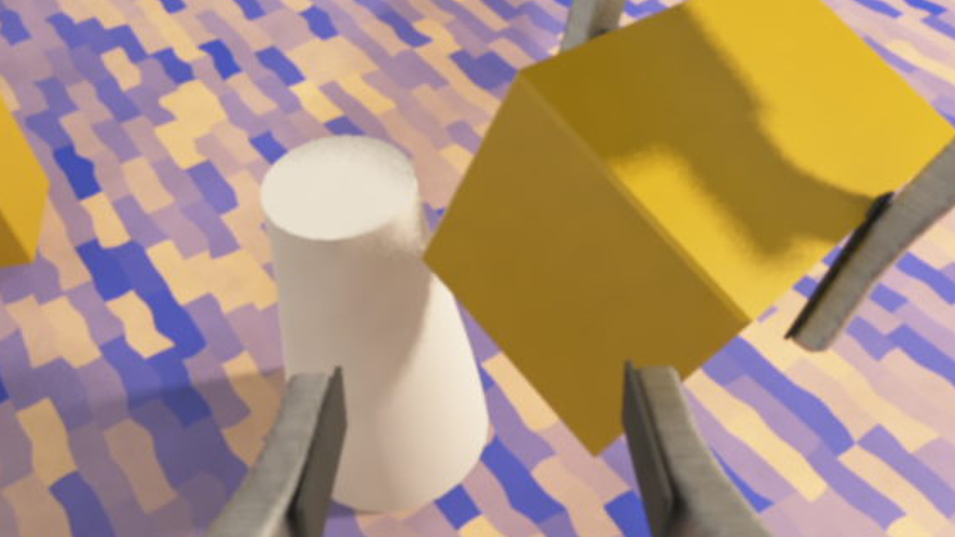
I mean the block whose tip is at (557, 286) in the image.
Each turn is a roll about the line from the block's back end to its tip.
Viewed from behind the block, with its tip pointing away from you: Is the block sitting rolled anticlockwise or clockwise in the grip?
anticlockwise
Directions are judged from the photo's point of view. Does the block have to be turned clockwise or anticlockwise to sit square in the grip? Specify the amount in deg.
anticlockwise, 16°
